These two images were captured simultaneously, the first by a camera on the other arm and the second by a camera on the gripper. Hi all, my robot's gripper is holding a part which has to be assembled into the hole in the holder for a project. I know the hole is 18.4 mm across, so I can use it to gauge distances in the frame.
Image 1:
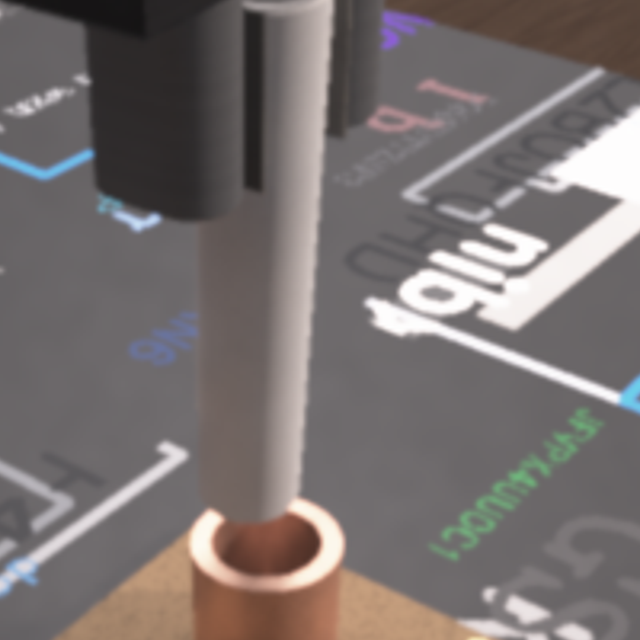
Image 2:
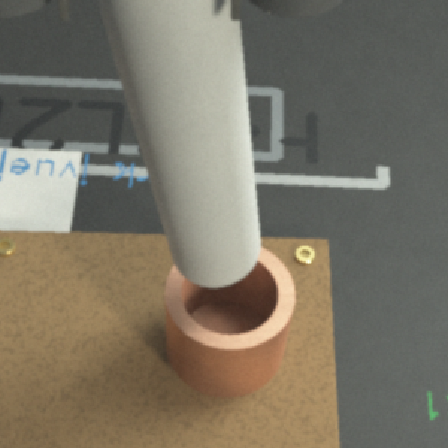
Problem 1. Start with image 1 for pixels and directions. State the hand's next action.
Tilt the part's top 10° away from the camera, pivoting on its tip. Shift the part 0.0030 m right and 0.0017 m away from the camera. Then slide it straight in.
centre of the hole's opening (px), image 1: (266, 541)
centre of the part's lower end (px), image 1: (248, 485)
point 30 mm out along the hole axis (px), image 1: (268, 386)
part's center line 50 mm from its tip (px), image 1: (257, 229)
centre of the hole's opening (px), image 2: (229, 292)
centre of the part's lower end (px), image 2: (215, 246)
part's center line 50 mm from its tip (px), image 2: (178, 53)
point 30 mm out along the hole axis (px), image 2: (239, 190)
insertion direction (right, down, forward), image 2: [0.00, 0.48, 0.88]
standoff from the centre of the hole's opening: 0.0126 m
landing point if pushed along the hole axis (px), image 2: (213, 286)
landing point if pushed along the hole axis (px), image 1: (248, 548)
